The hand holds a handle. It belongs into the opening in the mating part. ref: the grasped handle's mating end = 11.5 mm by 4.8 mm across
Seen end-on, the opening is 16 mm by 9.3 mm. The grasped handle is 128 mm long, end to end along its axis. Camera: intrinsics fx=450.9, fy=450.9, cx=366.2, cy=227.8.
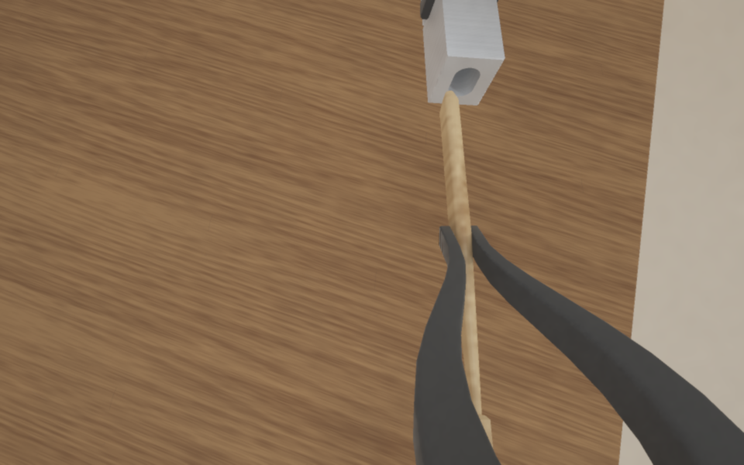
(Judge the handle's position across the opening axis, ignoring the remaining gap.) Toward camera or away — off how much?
5 mm toward the camera.
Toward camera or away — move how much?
5 mm away from the camera.
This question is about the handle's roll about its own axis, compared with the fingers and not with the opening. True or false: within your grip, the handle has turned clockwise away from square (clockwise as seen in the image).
True
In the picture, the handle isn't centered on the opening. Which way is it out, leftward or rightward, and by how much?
Leftward, 6 mm
